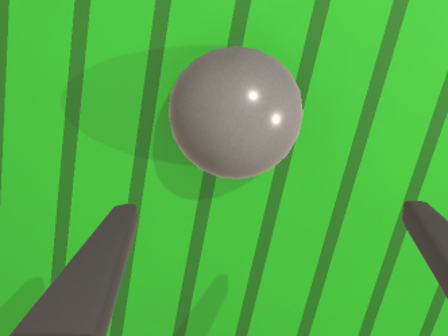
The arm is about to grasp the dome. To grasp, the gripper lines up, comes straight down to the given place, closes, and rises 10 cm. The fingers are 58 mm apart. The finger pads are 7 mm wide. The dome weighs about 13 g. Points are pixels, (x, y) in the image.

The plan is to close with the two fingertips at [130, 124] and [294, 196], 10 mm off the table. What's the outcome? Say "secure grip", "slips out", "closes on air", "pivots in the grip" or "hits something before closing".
slips out
